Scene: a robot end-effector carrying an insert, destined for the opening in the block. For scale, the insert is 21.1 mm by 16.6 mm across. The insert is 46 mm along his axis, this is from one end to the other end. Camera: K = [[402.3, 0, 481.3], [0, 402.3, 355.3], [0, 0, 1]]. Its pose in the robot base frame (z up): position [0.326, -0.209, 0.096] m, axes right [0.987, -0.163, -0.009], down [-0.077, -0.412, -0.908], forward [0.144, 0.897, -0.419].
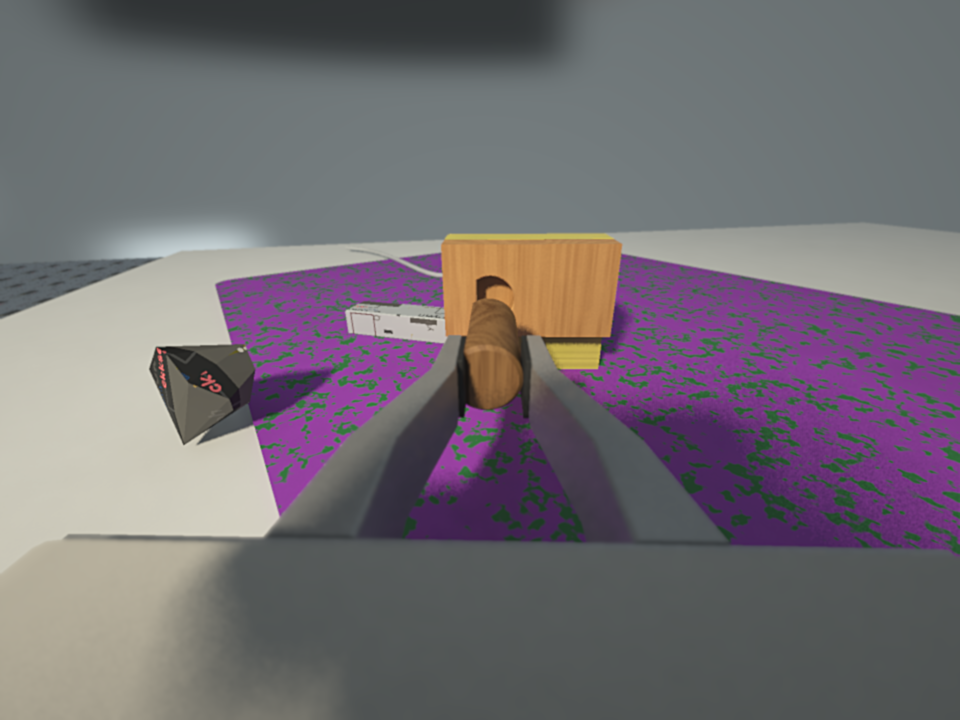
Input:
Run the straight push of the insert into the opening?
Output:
Yes. It's lined up and straight, so push it straight in.

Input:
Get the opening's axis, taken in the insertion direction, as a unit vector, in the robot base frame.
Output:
[0.19, 0.98, 0.00]

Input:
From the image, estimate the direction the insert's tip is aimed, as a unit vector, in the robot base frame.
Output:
[0.20, 0.98, 0.00]

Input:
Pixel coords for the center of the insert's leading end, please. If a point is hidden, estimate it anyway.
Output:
(488, 323)

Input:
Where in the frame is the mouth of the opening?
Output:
(490, 299)

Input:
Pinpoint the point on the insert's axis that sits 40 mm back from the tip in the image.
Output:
(486, 370)

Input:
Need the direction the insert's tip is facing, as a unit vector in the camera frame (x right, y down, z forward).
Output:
[0.03, -0.42, 0.91]

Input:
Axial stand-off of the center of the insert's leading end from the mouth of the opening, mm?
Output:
32.0 mm
